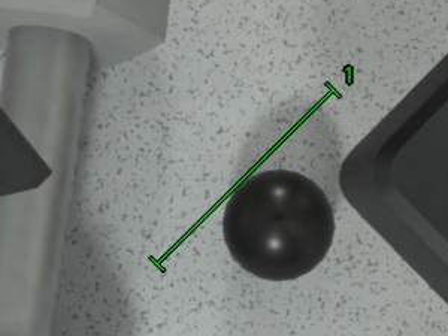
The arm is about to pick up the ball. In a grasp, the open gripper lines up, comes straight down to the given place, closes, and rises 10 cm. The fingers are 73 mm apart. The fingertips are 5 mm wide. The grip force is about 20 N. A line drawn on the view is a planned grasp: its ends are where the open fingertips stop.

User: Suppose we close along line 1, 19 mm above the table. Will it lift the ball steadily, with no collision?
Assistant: No.
